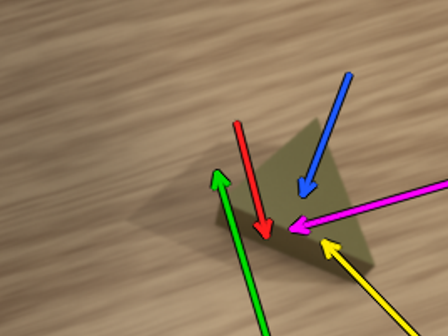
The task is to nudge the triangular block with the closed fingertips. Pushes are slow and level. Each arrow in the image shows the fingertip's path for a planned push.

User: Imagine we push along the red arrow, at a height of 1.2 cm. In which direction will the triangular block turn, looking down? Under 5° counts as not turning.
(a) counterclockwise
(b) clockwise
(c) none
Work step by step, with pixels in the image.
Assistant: The push goes from (236, 123) to (266, 235).
In the image, it goes mostly down.
The center of mass is at (297, 205).
The push's line passes left of the center of mass.
Pushing down, left of the center of mass, turns it counterclockwise.
Answer: a
